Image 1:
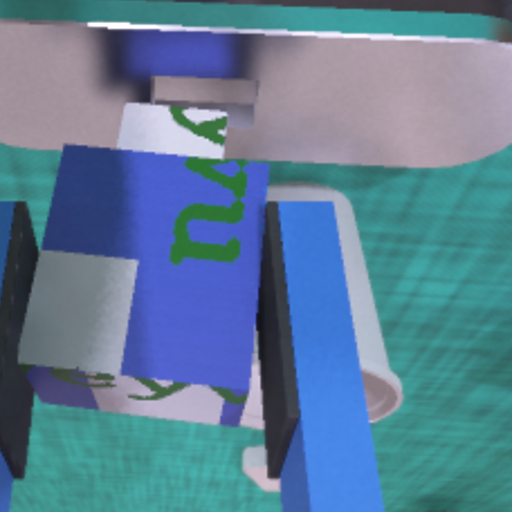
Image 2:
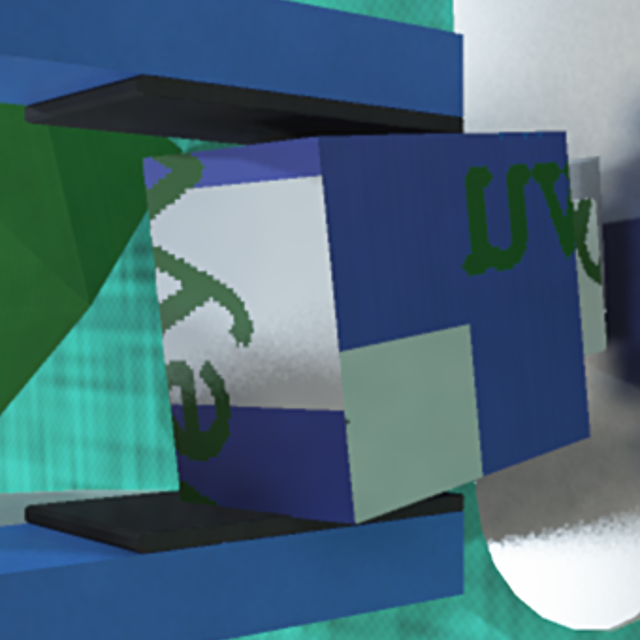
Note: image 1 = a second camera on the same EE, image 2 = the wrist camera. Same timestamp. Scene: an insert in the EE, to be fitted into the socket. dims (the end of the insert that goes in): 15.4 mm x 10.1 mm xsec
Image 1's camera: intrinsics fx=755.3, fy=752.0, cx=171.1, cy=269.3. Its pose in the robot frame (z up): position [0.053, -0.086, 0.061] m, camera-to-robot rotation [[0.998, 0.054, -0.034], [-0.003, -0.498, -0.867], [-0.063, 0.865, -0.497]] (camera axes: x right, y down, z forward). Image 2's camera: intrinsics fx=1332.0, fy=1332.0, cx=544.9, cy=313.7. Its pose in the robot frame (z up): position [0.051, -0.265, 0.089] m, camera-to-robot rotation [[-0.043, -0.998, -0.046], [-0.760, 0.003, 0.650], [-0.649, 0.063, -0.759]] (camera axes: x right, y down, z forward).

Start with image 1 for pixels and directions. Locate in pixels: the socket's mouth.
[203, 103]
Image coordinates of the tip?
[176, 125]
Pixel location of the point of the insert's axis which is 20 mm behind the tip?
[159, 239]
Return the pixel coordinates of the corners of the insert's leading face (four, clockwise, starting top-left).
[128, 102], [225, 111], [222, 147], [131, 138]
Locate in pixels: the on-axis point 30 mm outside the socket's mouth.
[194, 270]
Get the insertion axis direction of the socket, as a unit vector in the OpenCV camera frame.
[0.06, -0.87, 0.50]
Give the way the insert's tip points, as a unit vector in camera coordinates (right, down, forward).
[0.13, -0.90, 0.41]
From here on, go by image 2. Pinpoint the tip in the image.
[562, 275]
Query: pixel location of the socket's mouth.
[562, 236]
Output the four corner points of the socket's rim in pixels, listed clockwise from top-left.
[520, 164], [599, 156], [605, 312], [527, 313]
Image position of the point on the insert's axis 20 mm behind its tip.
[439, 298]
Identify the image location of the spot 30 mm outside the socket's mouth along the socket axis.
[346, 243]
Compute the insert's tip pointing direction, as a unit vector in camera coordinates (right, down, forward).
[0.57, -0.13, 0.81]
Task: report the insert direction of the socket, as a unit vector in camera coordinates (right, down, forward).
[0.65, -0.06, 0.76]
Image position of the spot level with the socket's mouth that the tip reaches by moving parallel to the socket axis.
[579, 274]
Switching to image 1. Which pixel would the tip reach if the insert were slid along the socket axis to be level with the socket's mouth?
[177, 111]
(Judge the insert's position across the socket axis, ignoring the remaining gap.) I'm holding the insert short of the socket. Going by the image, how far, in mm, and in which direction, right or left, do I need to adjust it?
4.0 mm, right
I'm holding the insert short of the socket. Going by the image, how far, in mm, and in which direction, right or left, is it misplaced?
4.0 mm, left
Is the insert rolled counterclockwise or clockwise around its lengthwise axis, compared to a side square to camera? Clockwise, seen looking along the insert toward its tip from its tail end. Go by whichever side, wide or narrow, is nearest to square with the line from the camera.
counterclockwise
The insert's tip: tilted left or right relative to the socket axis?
right
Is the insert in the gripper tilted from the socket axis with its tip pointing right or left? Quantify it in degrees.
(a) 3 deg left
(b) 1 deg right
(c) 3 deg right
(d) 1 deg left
c
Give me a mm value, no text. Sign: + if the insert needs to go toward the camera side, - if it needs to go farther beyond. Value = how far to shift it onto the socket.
2.3
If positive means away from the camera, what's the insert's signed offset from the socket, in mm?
+2.3 mm
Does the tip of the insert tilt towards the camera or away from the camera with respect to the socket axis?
towards
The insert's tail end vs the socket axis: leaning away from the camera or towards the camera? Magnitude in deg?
away, 5 deg
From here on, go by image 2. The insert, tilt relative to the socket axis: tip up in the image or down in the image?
up
